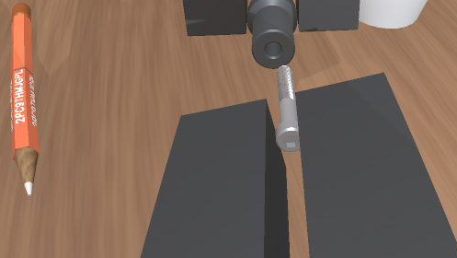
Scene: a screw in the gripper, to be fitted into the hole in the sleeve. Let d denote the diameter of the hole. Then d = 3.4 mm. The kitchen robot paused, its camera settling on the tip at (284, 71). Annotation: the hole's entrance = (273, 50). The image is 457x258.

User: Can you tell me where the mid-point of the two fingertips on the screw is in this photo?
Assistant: (290, 129)
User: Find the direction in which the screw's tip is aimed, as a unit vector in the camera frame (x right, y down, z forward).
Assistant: [-0.02, -0.39, 0.92]
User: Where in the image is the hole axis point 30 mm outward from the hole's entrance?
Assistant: (276, 132)
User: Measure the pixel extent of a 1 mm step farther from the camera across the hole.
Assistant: 4.3
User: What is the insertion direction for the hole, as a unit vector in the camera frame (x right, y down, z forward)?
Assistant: [-0.01, -0.38, 0.93]
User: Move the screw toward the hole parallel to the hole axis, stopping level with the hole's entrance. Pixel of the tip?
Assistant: (282, 49)
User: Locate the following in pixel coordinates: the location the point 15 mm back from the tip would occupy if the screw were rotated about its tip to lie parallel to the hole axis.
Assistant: (287, 114)
